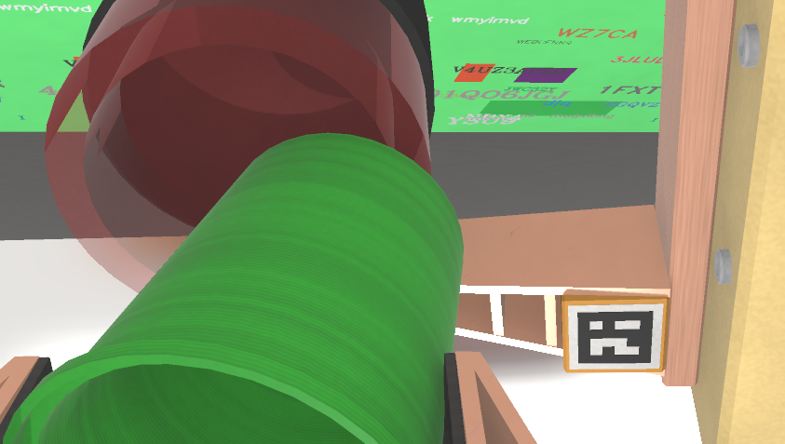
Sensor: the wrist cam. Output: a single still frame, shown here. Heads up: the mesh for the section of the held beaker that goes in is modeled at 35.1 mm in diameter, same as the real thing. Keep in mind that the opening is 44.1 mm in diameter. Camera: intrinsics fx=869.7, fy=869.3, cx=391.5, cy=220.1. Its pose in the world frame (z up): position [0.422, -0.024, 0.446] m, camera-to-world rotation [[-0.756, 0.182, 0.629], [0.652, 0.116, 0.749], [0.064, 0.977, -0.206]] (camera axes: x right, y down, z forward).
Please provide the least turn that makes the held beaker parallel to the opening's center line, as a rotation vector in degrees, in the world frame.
[-10, -2, -7]
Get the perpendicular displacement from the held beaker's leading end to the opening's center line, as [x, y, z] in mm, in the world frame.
[7.0, -13.6, -5.8]
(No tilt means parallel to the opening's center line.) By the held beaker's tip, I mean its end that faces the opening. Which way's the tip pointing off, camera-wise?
Away from the camera.
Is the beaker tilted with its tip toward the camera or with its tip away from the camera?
It's tilted 4° with its tip away from the camera.
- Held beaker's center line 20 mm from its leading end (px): (306,327)
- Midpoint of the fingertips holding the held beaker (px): (252,403)
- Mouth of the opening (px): (241,186)
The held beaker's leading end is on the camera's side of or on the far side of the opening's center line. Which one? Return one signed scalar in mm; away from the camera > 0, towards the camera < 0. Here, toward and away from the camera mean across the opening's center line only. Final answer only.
4.7
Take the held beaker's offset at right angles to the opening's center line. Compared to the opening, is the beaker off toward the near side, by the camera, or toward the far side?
Toward the far side, 4.7 mm.
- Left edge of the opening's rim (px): (83,163)
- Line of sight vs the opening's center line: 36°
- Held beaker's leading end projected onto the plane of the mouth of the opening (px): (344,227)
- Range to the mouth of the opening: 12.6 cm
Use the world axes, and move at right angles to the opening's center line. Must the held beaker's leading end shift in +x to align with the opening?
Yes
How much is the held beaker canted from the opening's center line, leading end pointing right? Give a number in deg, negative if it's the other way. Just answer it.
12
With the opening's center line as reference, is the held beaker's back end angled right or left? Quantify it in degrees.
12° left
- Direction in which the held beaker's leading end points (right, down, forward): [0.18, -0.50, 0.85]
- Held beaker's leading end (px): (343,243)
